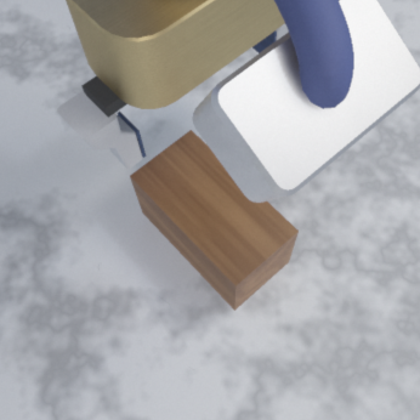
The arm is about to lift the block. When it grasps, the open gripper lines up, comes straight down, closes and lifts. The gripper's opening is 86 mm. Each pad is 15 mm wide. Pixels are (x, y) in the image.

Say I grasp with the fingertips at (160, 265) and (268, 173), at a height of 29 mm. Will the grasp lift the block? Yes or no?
Yes
